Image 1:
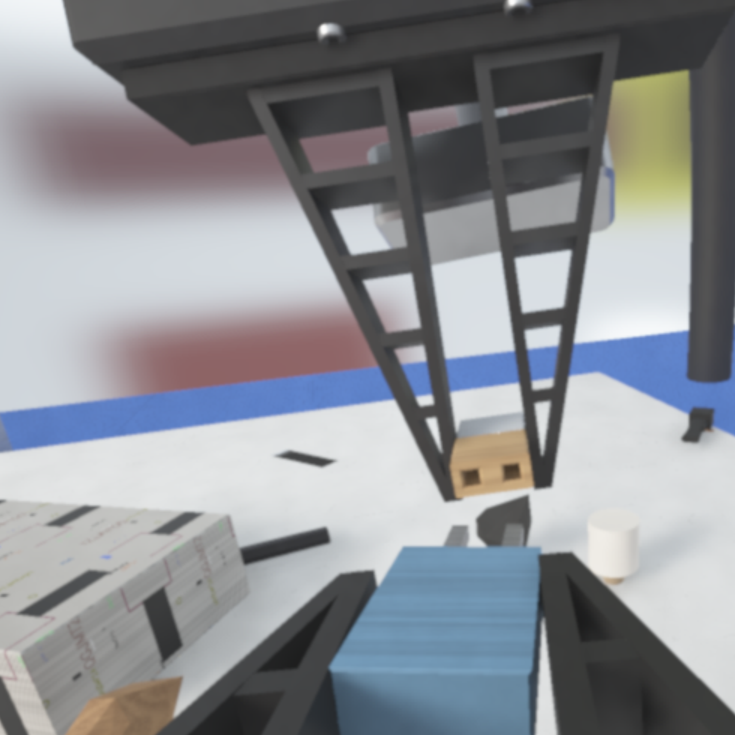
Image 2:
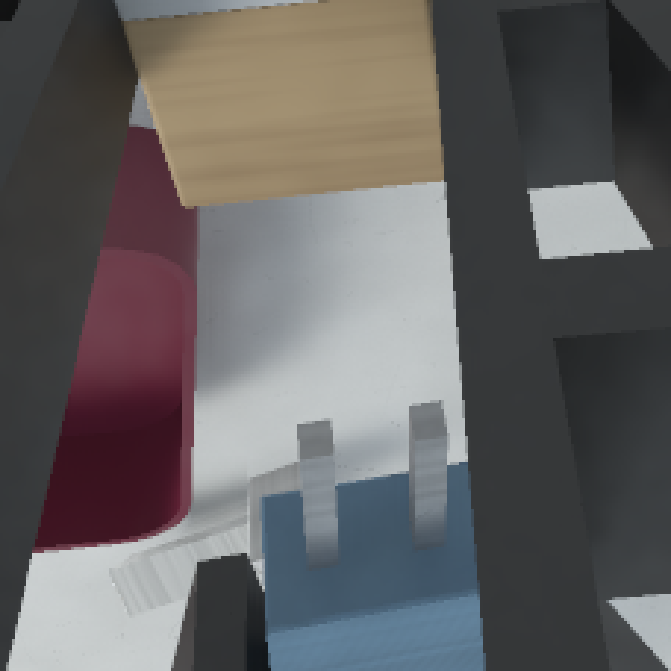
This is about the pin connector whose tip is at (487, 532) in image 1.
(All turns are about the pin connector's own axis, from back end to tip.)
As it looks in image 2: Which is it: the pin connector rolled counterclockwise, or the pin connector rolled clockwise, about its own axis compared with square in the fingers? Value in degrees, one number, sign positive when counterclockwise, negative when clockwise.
+4
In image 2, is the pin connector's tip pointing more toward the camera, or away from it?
toward
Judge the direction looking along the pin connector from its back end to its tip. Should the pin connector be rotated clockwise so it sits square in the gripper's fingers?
no
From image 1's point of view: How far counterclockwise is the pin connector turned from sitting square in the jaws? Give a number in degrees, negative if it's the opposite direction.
-4
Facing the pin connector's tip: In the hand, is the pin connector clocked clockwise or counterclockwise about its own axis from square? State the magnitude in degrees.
counterclockwise, 4°
